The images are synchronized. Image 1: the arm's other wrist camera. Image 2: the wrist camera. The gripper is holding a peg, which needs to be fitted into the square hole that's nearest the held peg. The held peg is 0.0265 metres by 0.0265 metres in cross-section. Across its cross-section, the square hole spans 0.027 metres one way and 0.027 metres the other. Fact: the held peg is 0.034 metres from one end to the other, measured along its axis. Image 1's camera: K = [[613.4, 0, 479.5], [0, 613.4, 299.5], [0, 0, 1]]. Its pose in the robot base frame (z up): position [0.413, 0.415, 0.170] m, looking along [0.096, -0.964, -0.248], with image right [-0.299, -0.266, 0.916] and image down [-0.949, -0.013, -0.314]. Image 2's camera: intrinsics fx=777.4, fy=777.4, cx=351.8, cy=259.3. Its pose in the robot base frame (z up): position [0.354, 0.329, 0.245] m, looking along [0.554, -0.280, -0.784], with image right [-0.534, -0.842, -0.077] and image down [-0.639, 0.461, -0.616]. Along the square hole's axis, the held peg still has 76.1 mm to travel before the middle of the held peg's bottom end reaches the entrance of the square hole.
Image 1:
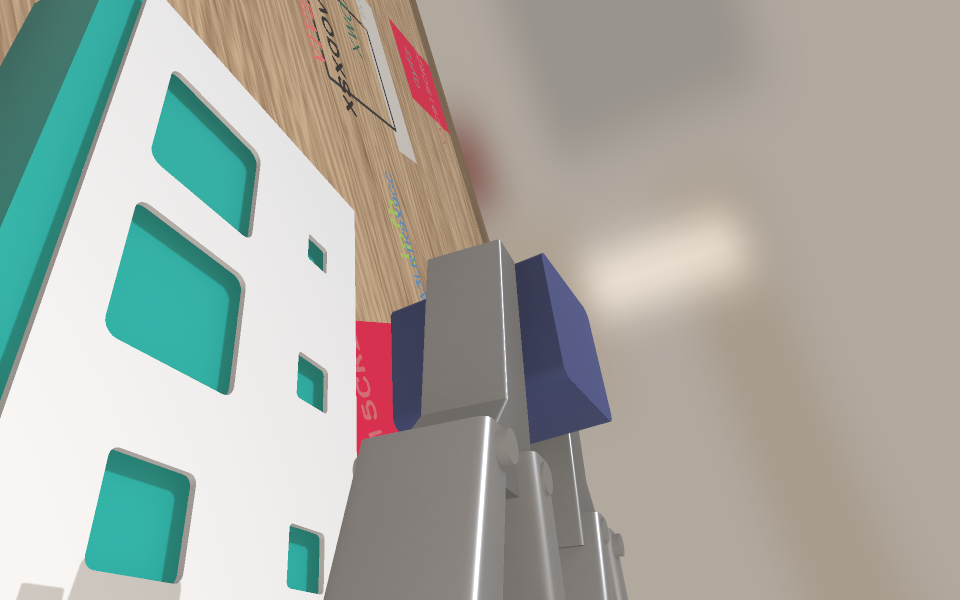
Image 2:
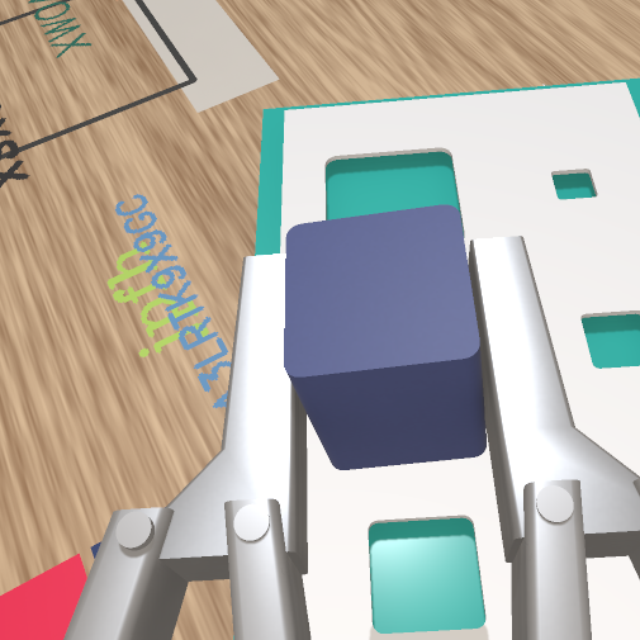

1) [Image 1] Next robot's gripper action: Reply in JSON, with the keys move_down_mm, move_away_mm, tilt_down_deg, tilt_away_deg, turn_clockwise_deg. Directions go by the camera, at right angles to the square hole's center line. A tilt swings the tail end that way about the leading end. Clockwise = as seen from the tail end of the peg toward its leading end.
{"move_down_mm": 9.0, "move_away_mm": -1.5, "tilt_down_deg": 1, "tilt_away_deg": 5, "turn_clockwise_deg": 0}
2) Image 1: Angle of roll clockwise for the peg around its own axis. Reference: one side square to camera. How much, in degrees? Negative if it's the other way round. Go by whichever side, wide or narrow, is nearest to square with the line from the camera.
30.0
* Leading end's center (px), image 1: (428,388)
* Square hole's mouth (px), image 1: (146,516)
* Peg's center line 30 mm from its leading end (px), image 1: (560,344)
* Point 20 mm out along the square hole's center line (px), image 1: (215,496)
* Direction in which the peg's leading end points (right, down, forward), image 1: [-0.88, 0.33, 0.33]
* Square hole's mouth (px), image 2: (424,572)
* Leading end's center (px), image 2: (402,391)
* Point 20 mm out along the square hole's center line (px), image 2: (424,545)
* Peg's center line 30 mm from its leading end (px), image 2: (379,299)
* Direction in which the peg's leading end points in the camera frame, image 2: [0.16, 0.59, 0.79]
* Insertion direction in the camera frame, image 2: [0.08, 0.62, 0.78]
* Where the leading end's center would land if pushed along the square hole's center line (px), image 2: (410,537)
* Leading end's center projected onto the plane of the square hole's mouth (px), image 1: (144,476)
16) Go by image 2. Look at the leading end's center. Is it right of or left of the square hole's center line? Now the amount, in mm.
Left, 3 mm
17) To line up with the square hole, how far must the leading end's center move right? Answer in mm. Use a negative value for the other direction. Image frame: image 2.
3
